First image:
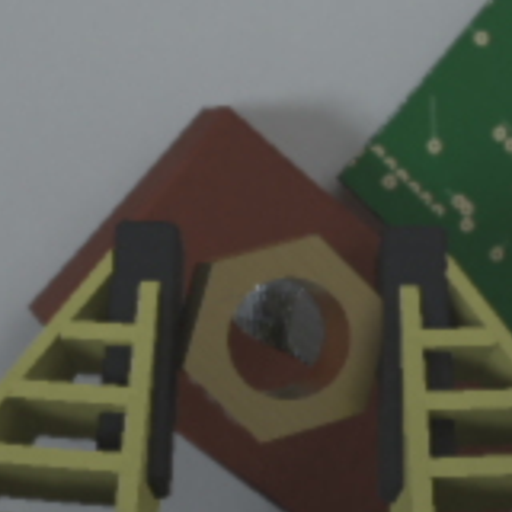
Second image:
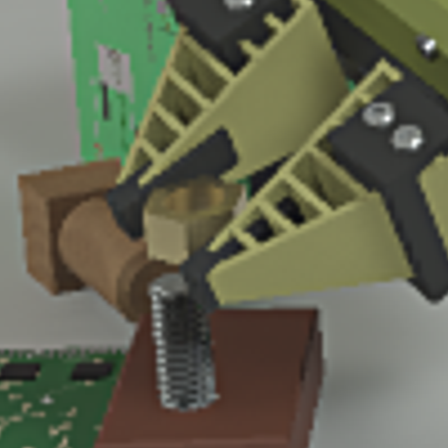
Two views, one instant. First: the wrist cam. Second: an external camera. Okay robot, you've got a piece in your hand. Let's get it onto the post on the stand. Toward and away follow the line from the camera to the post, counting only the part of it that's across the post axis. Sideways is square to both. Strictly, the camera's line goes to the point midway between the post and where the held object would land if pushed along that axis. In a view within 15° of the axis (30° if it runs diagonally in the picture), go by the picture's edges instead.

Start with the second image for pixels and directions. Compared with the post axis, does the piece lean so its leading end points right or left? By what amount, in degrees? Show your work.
Leading end at (200, 244)
10 mm back along its center line: (193, 190)
If it were straight, that would be at (195, 188)
The difference has a component of 2.9 px left
At about 5.92 px/mm, that's 2.9 / 5.92 = 0.5 mm
Its back end leans asin(0.5 / 10) = 3° that way, so its leading end points right
So: Right, 3°

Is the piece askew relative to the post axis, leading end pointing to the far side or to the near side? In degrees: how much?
Far side, 6°

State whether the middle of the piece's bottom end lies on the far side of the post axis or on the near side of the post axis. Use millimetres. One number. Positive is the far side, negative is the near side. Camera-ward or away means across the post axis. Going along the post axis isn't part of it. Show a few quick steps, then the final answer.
The second image: leading end at (200, 244), post at (178, 281)
The first image: leading end at (266, 333), post at (333, 325)
Let g be the gap along the axis, d the offset away from the second image's camera, and s the offset to the right in the second image
s ≈ 4.3 mm
In the second image it looks 5.9 mm out along the axis: 0.94 g + 0.33 d = 5.9
In the first image it looks -5.3 mm out along the axis: 0.38 g + 0.92 d - 0.13 s = -5.3
Solving: g = 9.5 mm, d = -9.1 mm
So: -9.1

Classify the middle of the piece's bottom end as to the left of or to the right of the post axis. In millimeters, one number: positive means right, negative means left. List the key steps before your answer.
Leading end at (200, 244), post at (178, 281)
Gap along the axis ≈ 9.4 mm
Pushed straight on, it lands at (205, 297)
Its miss has a component of 25.3 px right
Scale that way ≈ 5.84 px/mm
Offset = 25.3 / 5.84 = 4.3 mm
So: +4.3
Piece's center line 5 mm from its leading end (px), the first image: (279, 336)
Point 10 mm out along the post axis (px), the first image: (371, 340)
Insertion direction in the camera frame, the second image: [0.08, 0.98, 0.18]
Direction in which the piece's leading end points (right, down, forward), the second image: [0.12, 0.95, 0.28]
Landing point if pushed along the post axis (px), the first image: (237, 318)
